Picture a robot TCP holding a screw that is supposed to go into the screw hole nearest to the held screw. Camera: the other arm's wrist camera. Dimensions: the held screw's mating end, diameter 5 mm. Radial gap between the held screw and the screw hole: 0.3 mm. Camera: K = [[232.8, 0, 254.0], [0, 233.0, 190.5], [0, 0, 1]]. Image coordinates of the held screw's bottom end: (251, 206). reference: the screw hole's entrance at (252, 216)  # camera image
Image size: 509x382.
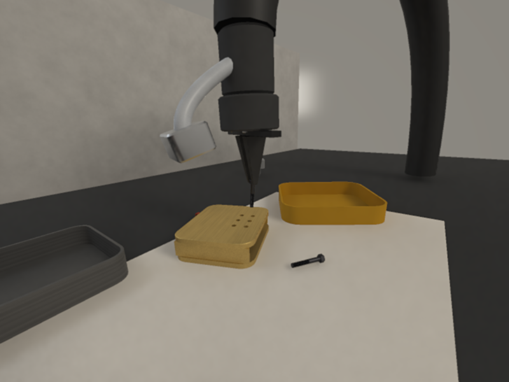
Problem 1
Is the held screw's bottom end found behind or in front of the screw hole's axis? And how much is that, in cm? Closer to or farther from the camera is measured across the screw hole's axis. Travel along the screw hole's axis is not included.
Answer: Can't tell exactly from this view: probably between 0.30 cm in front and 1.10 cm behind. I'd look again from closer, or from another side.
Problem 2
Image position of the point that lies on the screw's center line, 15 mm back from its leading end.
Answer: (252, 195)
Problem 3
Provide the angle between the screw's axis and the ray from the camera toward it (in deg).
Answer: 62
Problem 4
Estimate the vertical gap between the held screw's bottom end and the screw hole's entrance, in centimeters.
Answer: 1.21
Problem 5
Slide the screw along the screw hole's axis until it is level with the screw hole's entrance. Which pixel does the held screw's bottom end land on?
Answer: (251, 215)
